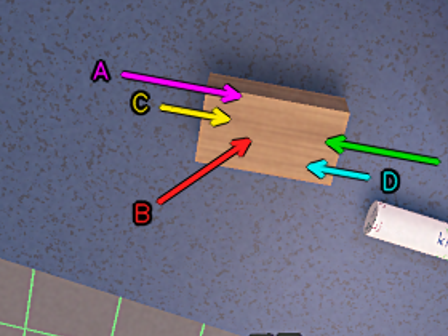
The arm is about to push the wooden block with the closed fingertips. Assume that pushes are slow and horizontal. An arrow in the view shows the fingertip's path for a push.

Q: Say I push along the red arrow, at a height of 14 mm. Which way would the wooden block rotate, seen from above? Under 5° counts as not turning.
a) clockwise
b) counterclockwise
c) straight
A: a
